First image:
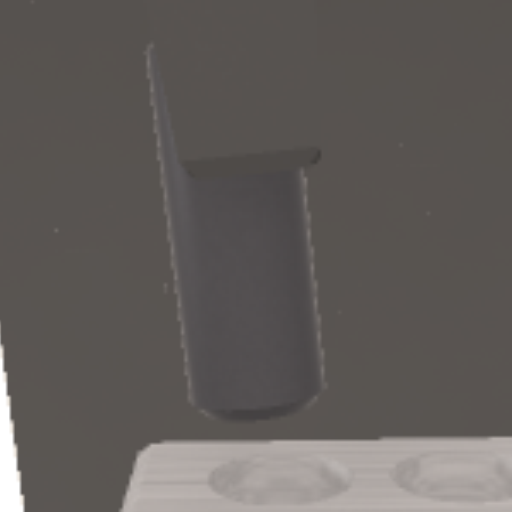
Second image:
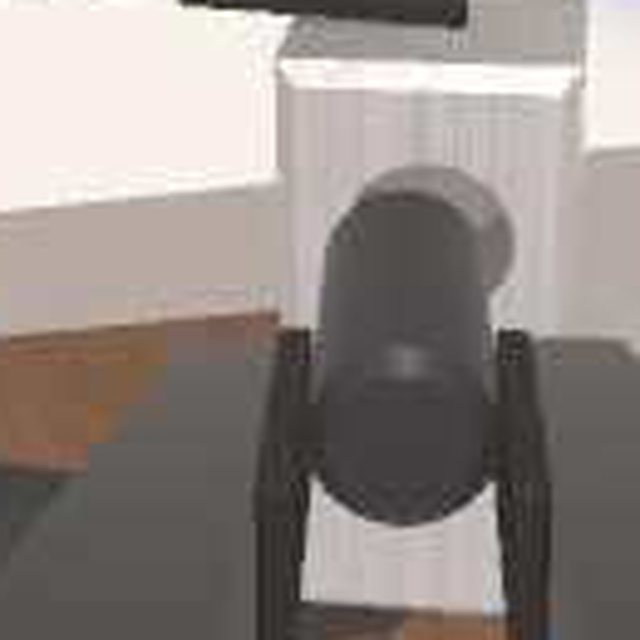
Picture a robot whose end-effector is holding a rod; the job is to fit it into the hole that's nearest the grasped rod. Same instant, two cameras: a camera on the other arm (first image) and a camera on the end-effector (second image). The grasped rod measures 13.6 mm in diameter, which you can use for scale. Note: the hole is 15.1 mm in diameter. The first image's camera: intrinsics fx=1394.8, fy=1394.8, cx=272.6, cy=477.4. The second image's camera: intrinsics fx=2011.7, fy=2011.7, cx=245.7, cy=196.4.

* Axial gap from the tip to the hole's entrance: 8 mm
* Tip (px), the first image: [259, 408]
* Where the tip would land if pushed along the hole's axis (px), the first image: [261, 483]
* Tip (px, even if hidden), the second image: [404, 259]
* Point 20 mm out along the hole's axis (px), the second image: [406, 346]
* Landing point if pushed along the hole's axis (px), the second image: [413, 220]
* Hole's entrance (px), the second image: [428, 241]
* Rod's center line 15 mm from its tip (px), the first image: [242, 258]
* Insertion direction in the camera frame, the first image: [0.02, 0.93, 0.37]
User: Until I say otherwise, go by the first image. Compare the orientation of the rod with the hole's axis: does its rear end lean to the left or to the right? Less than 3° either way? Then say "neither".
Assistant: Left
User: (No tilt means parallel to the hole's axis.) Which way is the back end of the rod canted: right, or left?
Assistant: It's canted left.
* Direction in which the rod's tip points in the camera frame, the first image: [0.11, 0.96, 0.27]
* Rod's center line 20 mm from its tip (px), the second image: [403, 351]
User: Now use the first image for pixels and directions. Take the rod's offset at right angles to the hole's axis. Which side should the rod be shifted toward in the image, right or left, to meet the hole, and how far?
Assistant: Right, 2 mm
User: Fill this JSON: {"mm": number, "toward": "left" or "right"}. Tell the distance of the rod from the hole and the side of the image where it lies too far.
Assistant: {"mm": 2, "toward": "left"}
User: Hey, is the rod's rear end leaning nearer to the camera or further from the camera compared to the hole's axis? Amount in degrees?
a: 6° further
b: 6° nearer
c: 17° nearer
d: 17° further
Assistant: a
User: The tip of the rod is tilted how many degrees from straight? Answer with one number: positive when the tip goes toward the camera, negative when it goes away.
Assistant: +6°
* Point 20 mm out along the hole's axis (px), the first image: [277, 287]
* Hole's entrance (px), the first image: [281, 477]
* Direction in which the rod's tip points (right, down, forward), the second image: [0.08, -0.32, 0.94]
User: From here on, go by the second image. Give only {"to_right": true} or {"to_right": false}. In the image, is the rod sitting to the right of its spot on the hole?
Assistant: {"to_right": false}
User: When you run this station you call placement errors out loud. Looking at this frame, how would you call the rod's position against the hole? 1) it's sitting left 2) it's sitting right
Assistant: 1
